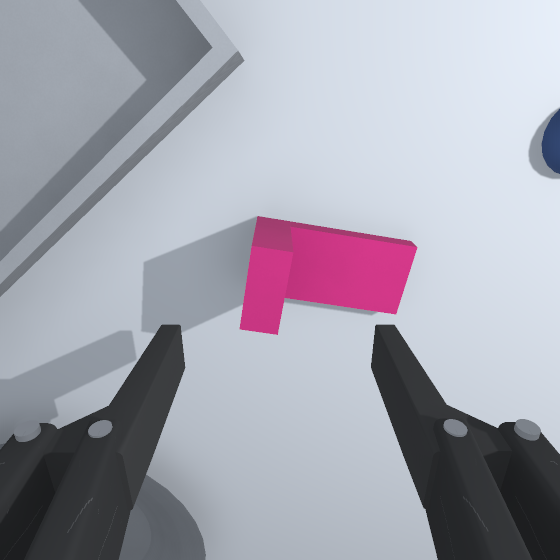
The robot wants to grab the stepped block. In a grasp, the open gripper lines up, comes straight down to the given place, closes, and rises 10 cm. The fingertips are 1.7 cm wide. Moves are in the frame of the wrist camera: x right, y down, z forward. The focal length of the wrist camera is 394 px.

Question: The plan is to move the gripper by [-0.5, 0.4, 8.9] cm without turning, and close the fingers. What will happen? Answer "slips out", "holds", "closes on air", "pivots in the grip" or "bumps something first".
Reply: closes on air

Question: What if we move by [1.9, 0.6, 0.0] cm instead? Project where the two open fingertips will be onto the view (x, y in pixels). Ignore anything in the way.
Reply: [240, 363] and [430, 363]

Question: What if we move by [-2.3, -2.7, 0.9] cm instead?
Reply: [124, 266] and [302, 266]

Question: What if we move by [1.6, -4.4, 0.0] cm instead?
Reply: [232, 213] and [422, 212]

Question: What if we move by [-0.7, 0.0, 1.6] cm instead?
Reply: [173, 339] and [342, 339]

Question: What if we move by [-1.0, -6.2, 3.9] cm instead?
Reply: [182, 188] and [327, 188]

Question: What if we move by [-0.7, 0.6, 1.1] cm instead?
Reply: [170, 359] and [345, 359]

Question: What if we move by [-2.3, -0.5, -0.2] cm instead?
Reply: [109, 333] and [302, 333]

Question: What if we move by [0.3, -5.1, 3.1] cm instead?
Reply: [208, 209] and [361, 209]
